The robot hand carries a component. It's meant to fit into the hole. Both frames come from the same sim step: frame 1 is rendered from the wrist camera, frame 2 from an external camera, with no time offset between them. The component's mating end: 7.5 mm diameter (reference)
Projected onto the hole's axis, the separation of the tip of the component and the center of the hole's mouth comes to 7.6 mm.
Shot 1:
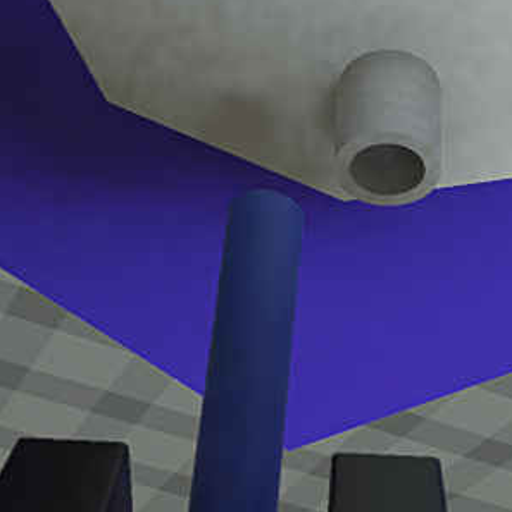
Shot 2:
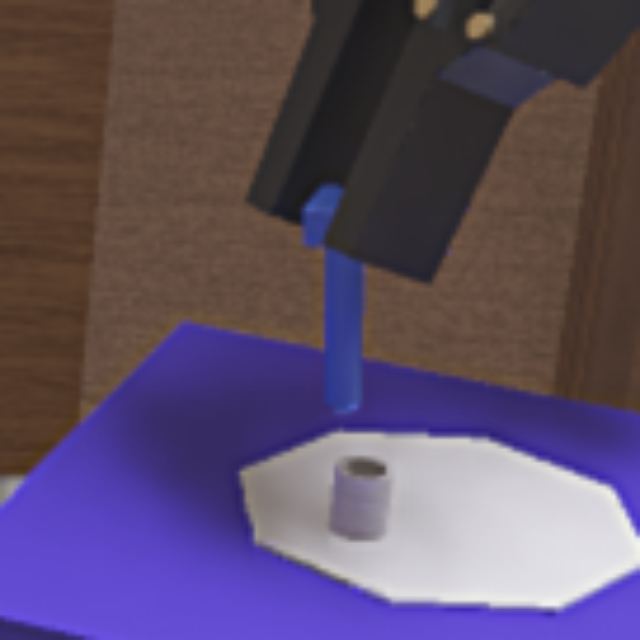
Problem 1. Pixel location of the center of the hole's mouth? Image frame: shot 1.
(387, 170)

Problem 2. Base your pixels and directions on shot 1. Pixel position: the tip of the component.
(267, 202)

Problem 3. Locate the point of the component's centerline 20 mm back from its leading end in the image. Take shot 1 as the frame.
(247, 385)

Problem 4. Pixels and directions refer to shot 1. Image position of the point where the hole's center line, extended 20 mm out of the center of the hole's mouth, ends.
(383, 323)

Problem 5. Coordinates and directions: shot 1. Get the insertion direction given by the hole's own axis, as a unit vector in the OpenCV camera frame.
[0.00, -0.77, 0.63]

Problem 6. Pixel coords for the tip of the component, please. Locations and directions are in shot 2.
(343, 406)

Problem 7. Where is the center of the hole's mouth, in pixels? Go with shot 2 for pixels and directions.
(365, 468)

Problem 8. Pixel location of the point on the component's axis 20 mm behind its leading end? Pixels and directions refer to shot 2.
(343, 311)

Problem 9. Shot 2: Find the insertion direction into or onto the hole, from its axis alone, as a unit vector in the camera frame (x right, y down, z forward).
[-0.10, 0.93, 0.36]

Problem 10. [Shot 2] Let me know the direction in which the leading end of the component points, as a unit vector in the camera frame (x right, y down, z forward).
[0.01, 0.91, 0.42]

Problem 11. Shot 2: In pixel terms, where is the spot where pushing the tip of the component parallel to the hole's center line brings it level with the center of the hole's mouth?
(338, 442)

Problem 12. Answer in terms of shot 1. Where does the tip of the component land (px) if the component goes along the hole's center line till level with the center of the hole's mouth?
(273, 148)

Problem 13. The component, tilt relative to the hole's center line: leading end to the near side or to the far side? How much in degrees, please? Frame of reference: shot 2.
4° to the far side

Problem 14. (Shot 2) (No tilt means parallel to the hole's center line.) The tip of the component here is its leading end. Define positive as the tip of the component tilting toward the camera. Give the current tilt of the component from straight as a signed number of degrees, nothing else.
-4

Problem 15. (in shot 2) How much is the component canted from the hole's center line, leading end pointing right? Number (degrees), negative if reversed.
+6

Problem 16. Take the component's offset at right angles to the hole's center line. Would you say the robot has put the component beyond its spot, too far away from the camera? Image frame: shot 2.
Yes

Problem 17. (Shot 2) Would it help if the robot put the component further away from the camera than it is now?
No

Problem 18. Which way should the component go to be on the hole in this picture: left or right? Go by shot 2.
right

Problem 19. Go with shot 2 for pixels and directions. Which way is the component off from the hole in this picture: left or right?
left

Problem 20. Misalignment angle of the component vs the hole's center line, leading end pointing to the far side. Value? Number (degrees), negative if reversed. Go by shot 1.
-7

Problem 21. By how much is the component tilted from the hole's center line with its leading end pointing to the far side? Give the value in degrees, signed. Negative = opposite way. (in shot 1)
-7
